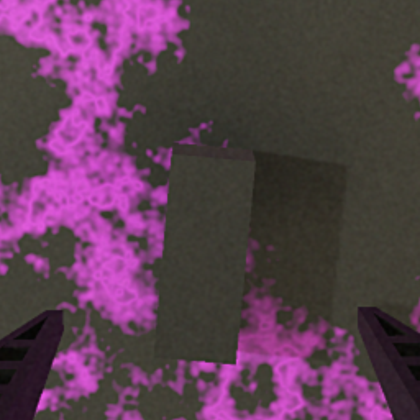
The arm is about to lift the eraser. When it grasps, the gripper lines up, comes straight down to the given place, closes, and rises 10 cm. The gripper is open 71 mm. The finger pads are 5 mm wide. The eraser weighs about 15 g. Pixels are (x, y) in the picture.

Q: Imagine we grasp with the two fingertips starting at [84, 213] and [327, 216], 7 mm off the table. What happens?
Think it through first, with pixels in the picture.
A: Way in: clear.
The fingers overlap it by 6 mm from their tips.
Width at the pads: 23 mm
Once gripped, the pads press on it head-on.
Weight: about 15 g
Center of mass: [203, 250], 11 mm horizontally from the middle of where it's gripped
The pads can hold that.
Answer: It's held firmly, and lifts cleanly.
